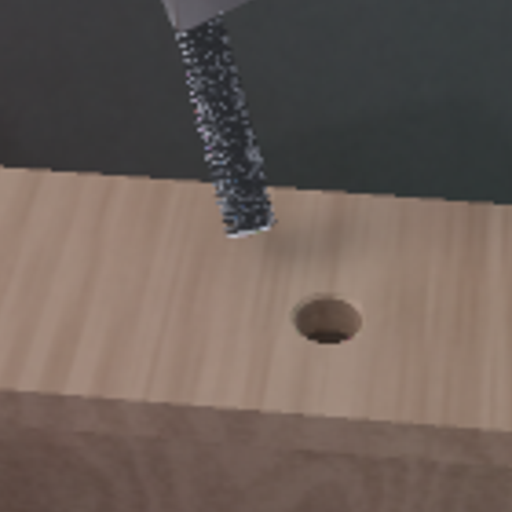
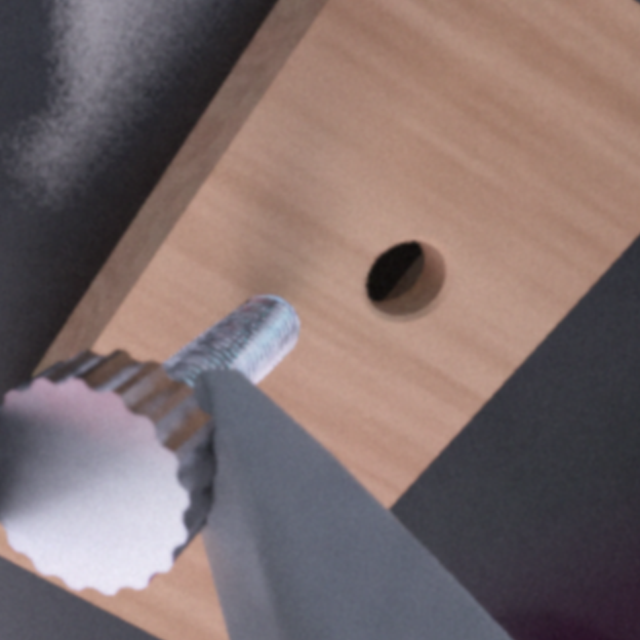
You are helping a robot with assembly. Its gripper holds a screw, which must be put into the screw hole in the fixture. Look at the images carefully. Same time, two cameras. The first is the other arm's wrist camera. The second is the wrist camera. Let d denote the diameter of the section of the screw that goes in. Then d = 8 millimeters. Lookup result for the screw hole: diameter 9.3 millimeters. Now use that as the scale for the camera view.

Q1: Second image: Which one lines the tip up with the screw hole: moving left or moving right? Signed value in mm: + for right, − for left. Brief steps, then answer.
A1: Tip at (267, 325), screw hole at (408, 280)
Gap along the axis ≈ 4.0 mm
Pushed straight in, it lands at (258, 315)
Its miss has a component of 142.5 px left
Scale that way ≈ 8.44 px/mm
Offset = 142.5 / 8.44 = 16.9 mm
=> 16.9
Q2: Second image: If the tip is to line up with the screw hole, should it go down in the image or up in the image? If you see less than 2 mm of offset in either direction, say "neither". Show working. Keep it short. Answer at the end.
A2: Tip at (267, 325), screw hole at (408, 280)
Gap along the axis ≈ 4.0 mm
Pushed straight in, it lands at (258, 315)
Its miss has a component of 38.5 px down in the image
Scale that way ≈ 8.17 px/mm
Offset = 38.5 / 8.17 = 4.7 mm
=> up
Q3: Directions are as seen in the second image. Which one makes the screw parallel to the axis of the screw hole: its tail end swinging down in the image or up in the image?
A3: up
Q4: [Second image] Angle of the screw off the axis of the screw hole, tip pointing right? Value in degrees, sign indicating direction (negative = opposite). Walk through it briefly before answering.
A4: Tip at (267, 325)
30 mm back along its center line: (164, 413)
If it were straight, that would be at (358, 428)
The difference has a component of 178.5 px left
At about 11.03 px/mm, that's 178.5 / 11.03 = 16.2 mm
Its tail end leans asin(16.2 / 30) = 33° that way, so its tip points right
=> 33
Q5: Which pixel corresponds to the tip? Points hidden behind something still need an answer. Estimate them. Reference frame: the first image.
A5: (251, 230)
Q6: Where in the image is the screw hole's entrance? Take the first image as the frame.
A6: (328, 317)
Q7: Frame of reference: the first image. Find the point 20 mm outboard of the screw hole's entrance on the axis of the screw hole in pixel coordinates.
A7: (331, 205)
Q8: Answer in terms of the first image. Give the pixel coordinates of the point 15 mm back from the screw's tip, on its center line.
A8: (226, 129)
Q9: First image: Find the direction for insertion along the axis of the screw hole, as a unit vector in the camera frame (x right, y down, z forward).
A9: [-0.02, 0.78, 0.62]
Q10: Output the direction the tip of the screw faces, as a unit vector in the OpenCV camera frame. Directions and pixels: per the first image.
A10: [0.23, 0.96, 0.15]
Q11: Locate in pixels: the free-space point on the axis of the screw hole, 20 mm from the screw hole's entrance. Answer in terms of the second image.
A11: (490, 332)
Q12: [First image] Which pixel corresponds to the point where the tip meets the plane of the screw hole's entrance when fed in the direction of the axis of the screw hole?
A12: (251, 252)
